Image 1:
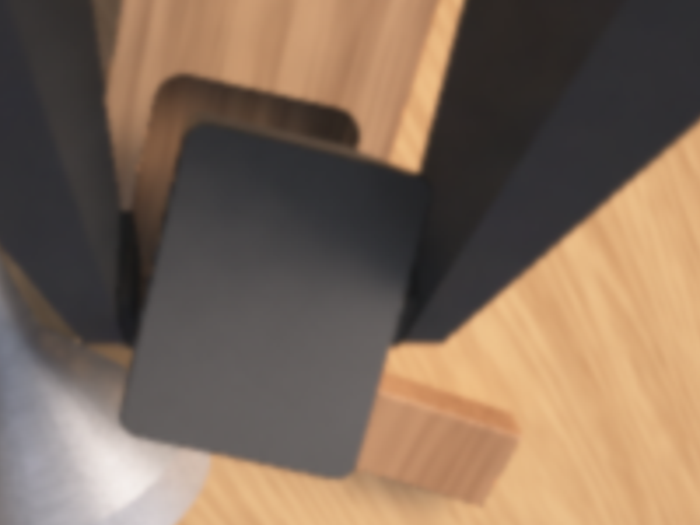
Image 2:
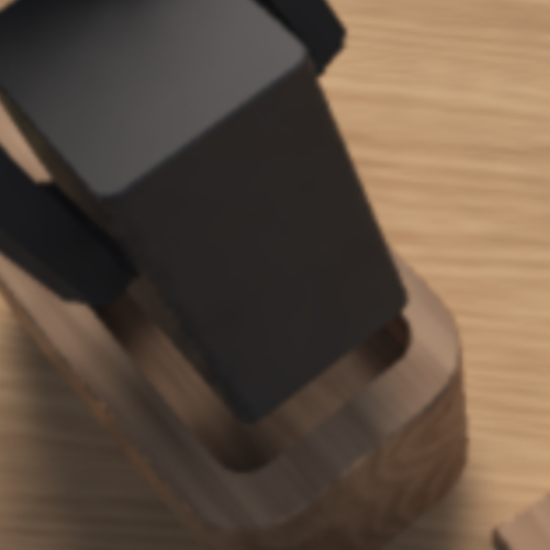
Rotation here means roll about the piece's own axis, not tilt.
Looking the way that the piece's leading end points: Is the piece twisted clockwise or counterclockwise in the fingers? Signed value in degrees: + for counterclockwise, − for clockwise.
-14

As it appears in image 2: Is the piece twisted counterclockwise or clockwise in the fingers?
Clockwise
